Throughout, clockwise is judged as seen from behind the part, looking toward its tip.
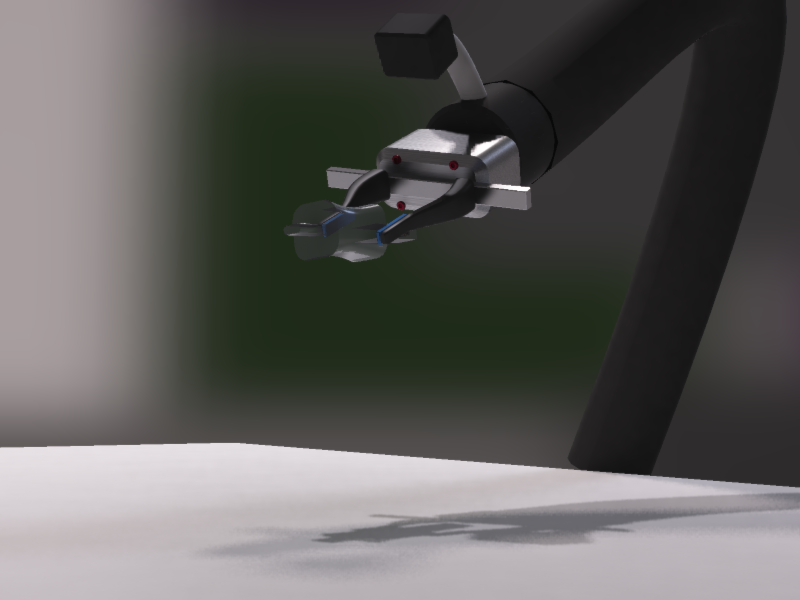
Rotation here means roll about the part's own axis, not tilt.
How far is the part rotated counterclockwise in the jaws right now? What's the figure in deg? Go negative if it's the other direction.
-15
